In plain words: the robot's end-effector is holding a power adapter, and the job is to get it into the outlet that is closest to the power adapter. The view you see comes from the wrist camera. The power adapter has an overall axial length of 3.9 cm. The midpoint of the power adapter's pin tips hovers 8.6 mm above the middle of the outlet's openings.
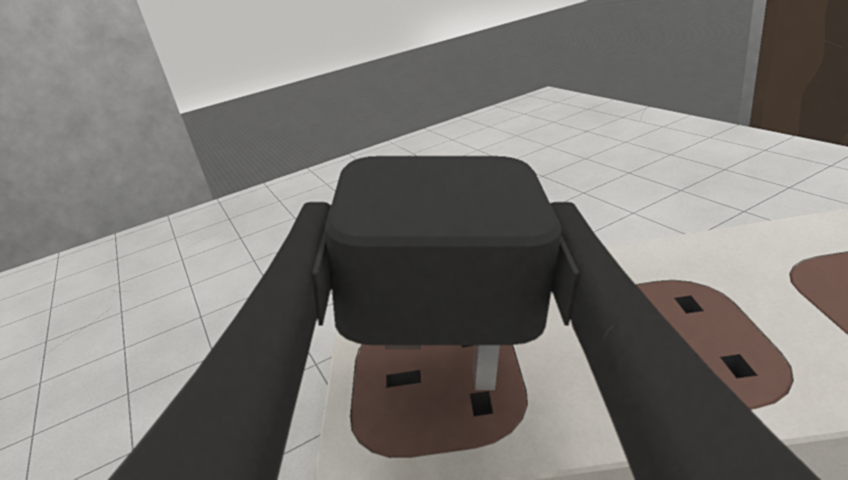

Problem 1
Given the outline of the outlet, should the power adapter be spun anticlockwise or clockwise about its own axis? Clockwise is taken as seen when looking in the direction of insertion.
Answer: anticlockwise
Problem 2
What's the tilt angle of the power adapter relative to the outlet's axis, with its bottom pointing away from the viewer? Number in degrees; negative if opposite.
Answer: 2.4
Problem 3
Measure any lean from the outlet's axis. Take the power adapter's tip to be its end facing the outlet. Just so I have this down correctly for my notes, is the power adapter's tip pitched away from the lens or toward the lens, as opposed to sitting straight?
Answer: Away
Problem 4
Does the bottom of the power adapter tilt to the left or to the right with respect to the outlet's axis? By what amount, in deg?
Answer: left, 9.4°
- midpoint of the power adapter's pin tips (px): [436, 344]
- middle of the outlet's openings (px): [434, 374]
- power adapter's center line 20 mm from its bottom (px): [438, 272]
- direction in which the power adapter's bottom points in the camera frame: [0.00, 0.86, 0.51]
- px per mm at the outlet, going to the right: 4.3
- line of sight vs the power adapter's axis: 48.1°
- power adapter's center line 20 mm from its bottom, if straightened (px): [422, 271]
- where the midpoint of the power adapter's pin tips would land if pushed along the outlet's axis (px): [441, 372]
